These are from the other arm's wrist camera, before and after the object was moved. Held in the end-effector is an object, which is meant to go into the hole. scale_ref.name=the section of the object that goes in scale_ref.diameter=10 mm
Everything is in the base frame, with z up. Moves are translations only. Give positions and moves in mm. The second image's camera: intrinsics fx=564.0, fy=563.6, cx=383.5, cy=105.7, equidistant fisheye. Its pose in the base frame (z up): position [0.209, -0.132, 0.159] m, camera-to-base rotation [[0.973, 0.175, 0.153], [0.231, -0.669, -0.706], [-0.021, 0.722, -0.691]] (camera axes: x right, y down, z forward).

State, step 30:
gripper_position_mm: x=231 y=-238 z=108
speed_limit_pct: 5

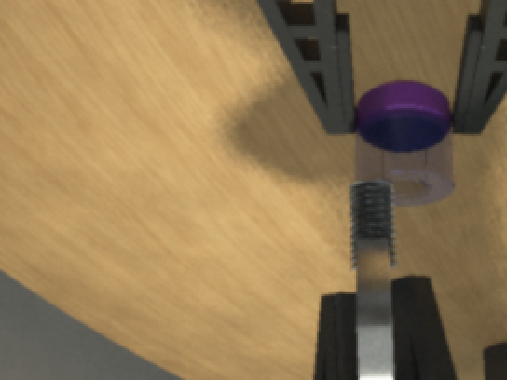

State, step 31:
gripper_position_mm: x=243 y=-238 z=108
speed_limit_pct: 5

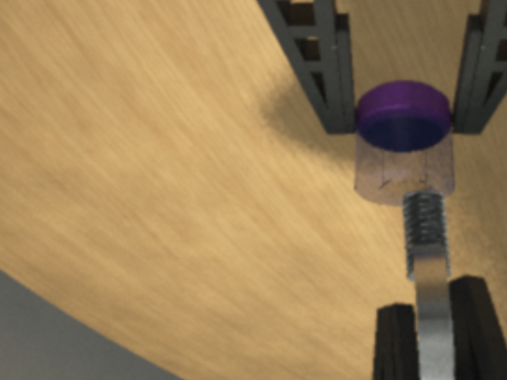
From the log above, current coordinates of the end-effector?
x=243 y=-238 z=108
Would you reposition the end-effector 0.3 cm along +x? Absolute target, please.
x=246 y=-238 z=108
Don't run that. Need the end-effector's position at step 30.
x=231 y=-238 z=108
